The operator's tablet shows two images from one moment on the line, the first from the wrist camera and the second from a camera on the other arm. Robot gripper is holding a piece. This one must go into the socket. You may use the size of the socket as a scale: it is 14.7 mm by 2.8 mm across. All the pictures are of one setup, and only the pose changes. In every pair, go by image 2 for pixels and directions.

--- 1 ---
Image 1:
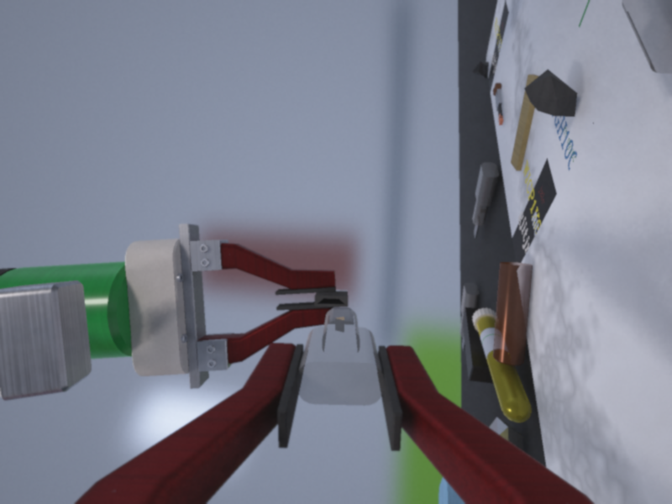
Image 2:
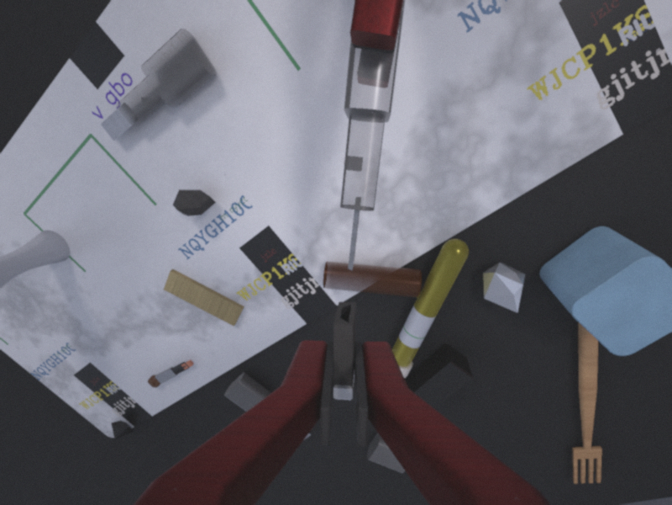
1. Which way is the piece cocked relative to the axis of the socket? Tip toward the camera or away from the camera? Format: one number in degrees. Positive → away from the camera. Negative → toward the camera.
0.4

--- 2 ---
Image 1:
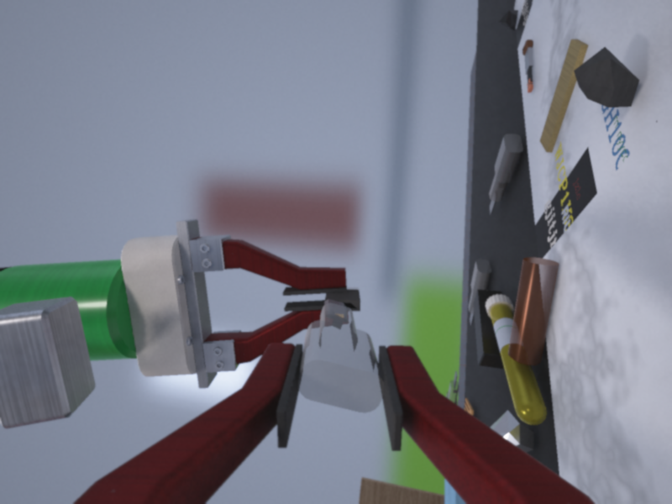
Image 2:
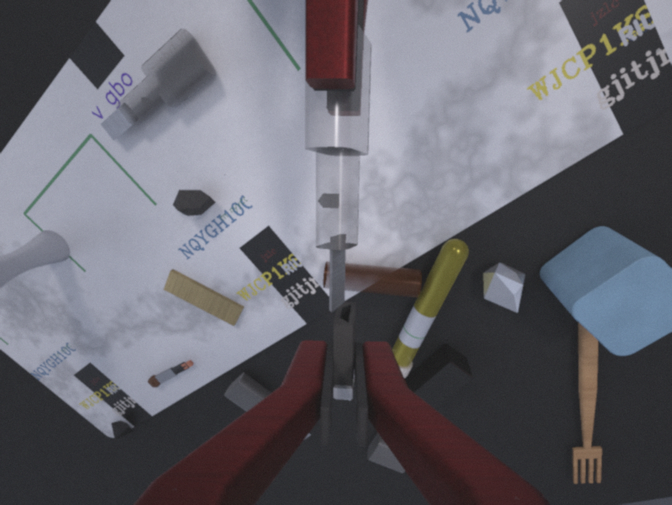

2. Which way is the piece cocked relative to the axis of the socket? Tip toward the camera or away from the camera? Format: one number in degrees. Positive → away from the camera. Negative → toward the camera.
-2.8

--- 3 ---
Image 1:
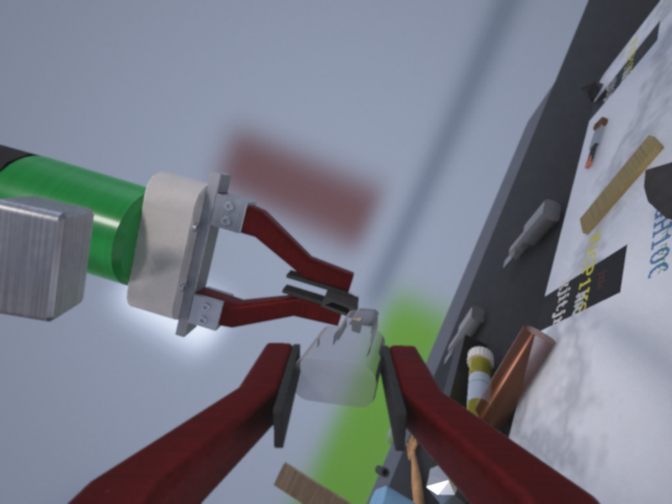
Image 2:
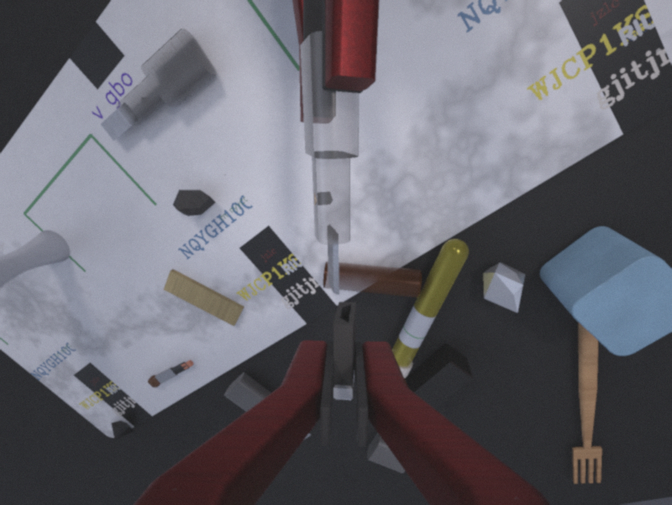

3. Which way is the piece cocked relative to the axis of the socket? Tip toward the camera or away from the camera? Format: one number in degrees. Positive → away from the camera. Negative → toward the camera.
8.4
